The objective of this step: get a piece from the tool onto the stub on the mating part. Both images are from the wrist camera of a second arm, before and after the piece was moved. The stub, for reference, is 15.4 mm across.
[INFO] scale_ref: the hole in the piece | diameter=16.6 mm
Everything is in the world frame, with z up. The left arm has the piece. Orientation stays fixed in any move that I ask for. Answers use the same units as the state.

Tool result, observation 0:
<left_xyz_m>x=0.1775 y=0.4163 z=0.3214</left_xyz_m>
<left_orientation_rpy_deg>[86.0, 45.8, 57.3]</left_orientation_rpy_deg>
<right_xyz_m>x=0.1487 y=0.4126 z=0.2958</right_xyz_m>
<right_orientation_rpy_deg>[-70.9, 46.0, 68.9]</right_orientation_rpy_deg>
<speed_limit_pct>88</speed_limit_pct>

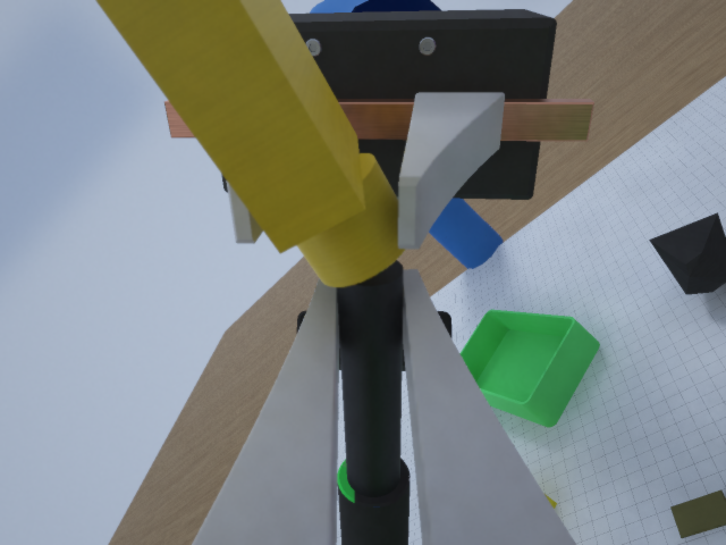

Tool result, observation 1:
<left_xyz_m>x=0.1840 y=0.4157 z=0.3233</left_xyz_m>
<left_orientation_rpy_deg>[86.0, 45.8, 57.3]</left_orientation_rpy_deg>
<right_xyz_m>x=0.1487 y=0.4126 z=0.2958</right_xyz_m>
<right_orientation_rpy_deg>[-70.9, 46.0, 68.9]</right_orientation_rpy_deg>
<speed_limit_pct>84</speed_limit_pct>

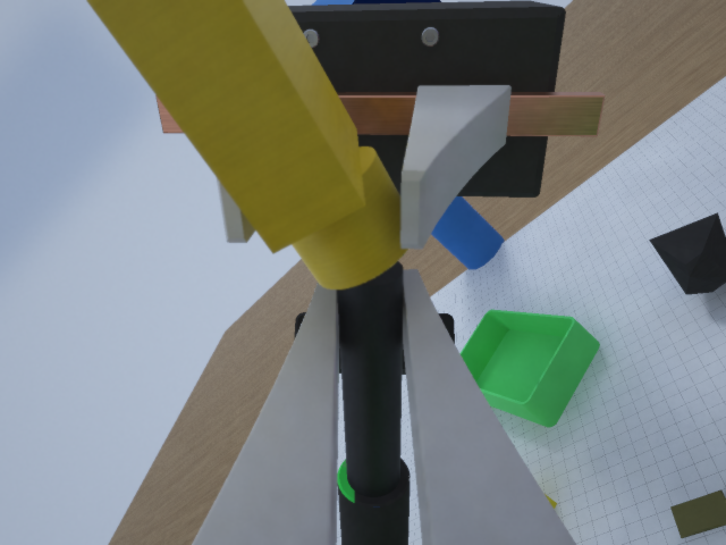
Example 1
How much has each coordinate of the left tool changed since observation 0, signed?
x=0.0065 y=-0.0006 z=0.0019
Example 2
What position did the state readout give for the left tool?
x=0.1840 y=0.4157 z=0.3233
